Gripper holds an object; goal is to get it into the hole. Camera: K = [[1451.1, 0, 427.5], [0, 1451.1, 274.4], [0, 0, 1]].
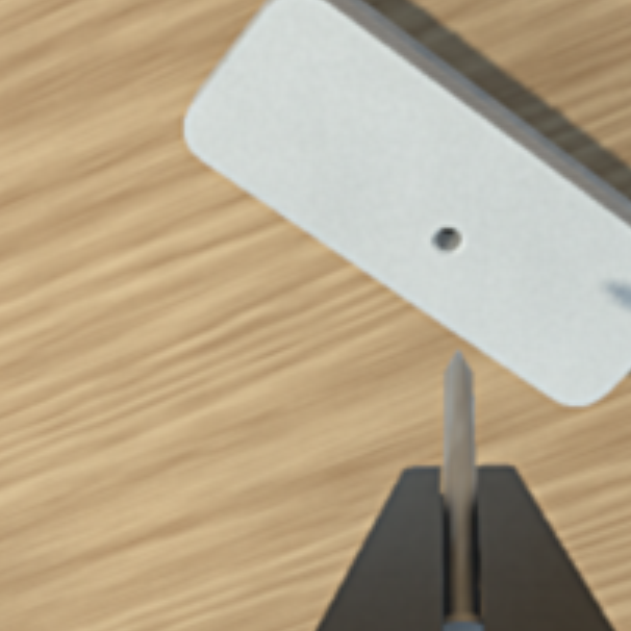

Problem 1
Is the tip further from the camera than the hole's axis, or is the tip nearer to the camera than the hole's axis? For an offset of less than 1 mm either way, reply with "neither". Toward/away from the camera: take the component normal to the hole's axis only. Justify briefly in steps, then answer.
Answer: Tip at (458, 352), hole at (448, 241)
Gap along the axis ≈ 35.1 mm
Pushed straight in, it lands at (455, 214)
Its miss has a component of 26.3 px nearer to the camera
Scale that way ≈ 6.48 px/mm
Offset = 26.3 / 6.48 = 4.1 mm
Final answer: nearer
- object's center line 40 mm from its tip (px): (461, 584)
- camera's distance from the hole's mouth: 20.0 cm
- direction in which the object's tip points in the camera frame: [0.01, -0.48, 0.87]
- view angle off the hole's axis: 28°
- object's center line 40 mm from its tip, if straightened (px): (463, 585)
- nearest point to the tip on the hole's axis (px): (450, 381)
